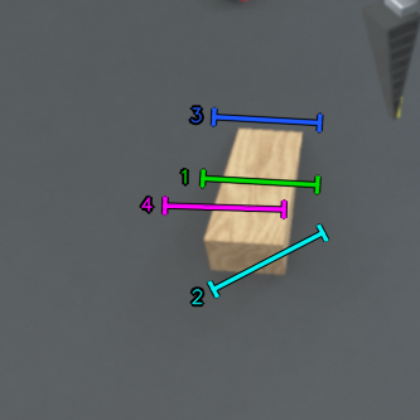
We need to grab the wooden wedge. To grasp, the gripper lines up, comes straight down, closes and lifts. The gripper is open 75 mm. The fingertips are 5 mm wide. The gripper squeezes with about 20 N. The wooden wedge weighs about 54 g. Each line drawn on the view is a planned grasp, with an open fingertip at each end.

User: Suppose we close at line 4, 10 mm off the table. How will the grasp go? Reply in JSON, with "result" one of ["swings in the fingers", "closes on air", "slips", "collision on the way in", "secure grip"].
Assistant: {"result": "collision on the way in"}
